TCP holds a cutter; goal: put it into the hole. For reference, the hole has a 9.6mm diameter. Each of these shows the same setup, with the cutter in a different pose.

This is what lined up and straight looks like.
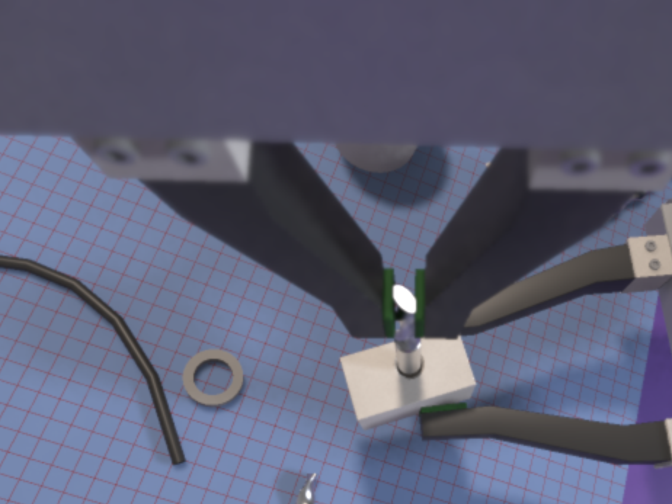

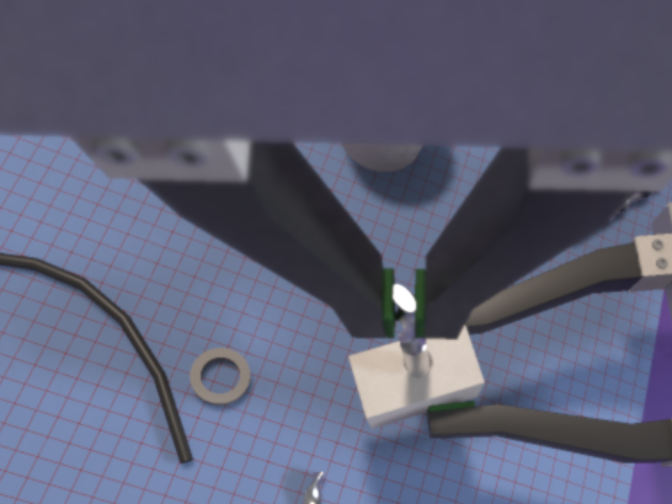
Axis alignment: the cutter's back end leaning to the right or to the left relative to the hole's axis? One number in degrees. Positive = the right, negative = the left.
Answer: -3

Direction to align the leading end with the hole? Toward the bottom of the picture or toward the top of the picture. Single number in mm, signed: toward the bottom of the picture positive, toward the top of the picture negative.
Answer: -2

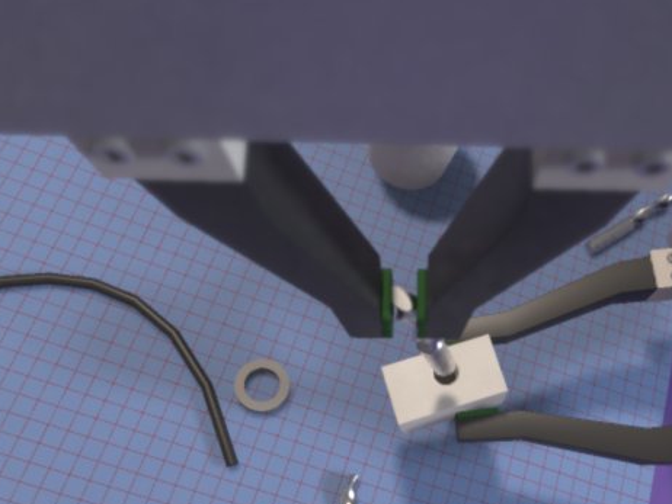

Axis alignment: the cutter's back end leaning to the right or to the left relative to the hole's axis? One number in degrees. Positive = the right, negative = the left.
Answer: -8

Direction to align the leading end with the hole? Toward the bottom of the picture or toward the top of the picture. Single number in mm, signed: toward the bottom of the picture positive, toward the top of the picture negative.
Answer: -2

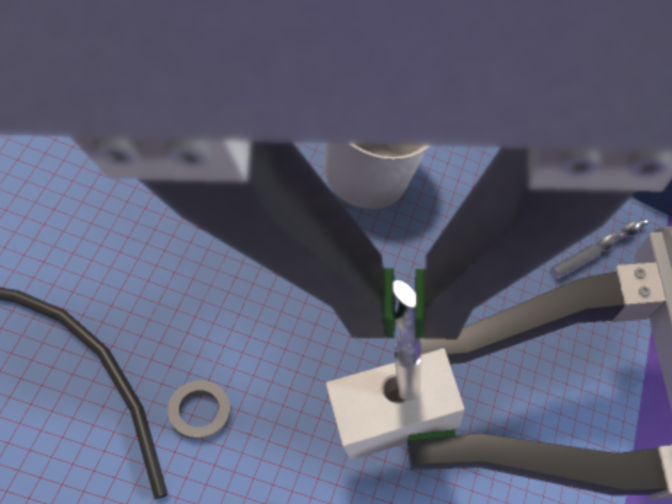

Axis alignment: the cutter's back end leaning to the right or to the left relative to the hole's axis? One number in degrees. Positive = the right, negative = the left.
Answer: 0

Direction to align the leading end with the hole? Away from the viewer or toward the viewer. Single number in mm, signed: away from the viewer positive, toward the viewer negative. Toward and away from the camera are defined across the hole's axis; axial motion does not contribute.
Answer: 1

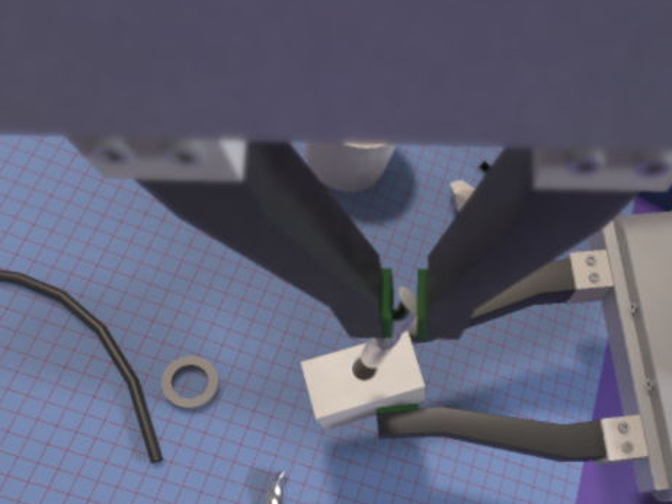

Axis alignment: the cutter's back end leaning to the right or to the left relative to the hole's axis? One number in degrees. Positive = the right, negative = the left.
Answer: 11

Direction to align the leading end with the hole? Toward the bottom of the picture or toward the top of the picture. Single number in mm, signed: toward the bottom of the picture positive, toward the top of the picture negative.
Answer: -2

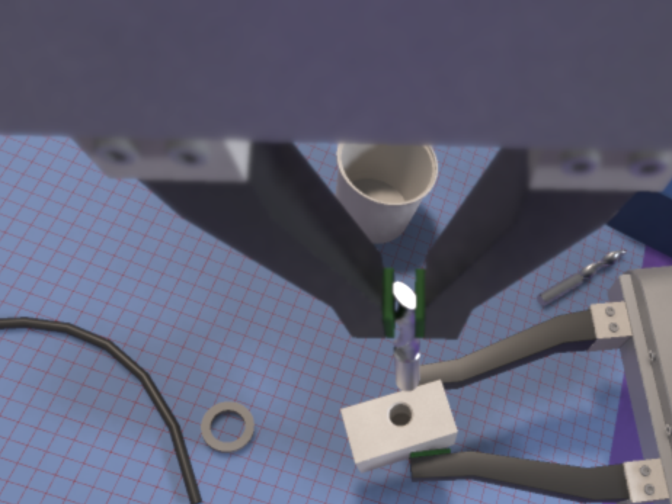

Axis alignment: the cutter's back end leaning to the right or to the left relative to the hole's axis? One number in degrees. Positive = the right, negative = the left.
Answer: 0

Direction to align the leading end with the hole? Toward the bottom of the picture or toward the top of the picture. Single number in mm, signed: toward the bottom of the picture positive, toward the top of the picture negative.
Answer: 2
